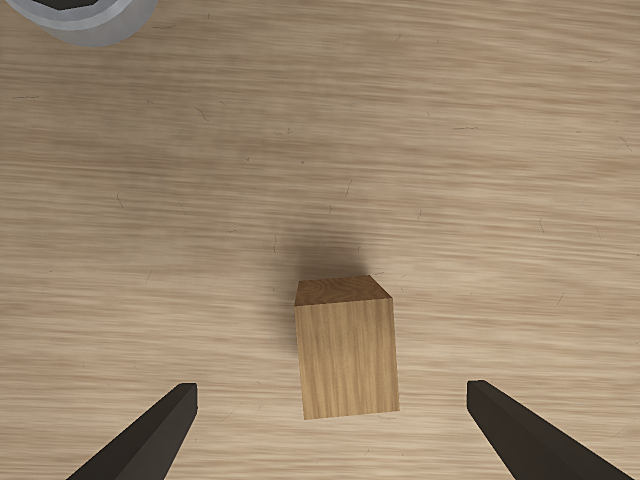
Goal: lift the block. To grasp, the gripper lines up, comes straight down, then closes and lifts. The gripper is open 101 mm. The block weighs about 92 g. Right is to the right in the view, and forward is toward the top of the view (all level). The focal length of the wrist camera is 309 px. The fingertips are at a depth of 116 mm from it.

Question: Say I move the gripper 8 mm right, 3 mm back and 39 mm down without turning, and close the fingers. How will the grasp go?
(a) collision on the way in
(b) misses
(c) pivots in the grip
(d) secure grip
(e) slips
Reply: d

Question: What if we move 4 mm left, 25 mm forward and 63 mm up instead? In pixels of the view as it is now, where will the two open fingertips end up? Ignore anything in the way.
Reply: (21, 473) and (631, 462)
